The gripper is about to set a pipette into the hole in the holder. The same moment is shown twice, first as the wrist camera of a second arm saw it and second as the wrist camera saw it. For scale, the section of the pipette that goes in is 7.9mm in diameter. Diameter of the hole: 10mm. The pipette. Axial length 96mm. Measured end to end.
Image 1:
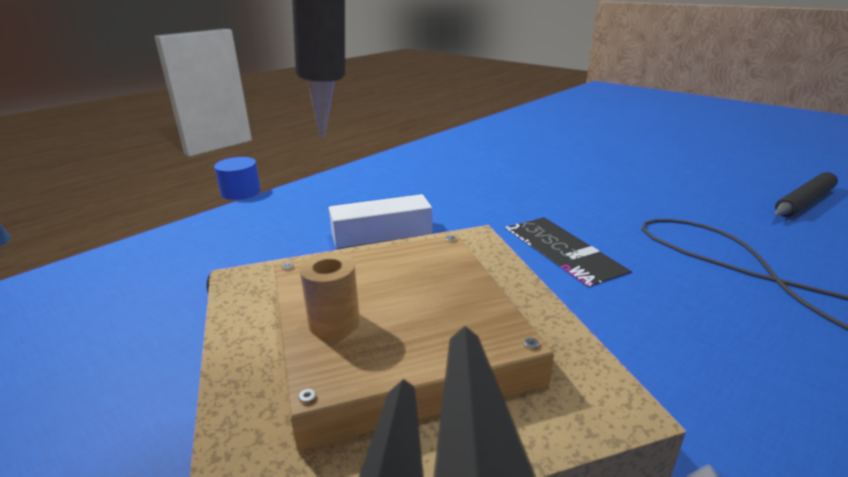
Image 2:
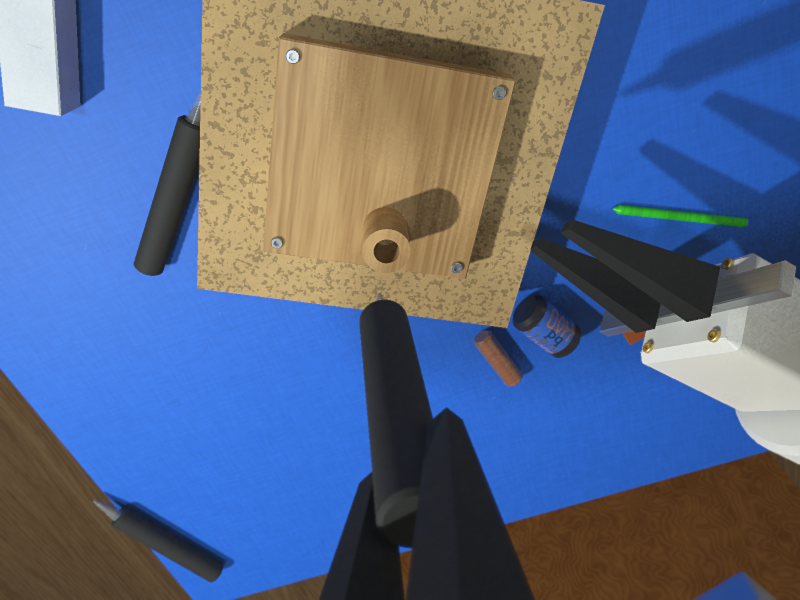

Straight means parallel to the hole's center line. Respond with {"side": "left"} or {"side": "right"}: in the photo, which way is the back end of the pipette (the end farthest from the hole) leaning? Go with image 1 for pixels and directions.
{"side": "right"}
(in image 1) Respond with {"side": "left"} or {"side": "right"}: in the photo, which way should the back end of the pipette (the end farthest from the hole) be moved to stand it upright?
{"side": "left"}
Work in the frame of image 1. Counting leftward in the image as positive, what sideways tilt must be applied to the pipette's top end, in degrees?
5°
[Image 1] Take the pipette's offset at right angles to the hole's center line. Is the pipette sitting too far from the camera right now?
Yes
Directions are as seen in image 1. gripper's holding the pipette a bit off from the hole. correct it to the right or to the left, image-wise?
to the left
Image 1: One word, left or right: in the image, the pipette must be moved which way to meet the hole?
left
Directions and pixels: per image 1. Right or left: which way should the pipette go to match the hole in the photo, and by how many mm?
Left, 3 mm
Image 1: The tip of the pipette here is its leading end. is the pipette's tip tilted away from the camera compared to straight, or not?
yes
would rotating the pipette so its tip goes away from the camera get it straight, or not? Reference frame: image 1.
no
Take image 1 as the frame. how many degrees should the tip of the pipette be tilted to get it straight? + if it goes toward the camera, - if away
+2°
